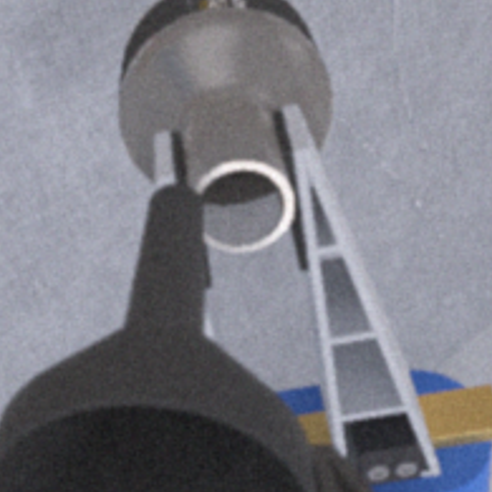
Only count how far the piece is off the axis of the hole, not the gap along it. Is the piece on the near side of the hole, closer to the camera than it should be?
Yes
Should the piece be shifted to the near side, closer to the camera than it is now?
No
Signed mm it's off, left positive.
13.4 mm
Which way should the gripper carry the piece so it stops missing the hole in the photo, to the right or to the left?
It should carry it to the right.
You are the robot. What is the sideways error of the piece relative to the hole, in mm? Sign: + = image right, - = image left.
-13.4 mm
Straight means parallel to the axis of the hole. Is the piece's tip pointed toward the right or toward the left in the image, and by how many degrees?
Toward the right, 4°
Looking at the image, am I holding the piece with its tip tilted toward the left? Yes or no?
No
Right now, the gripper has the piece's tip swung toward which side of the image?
Right
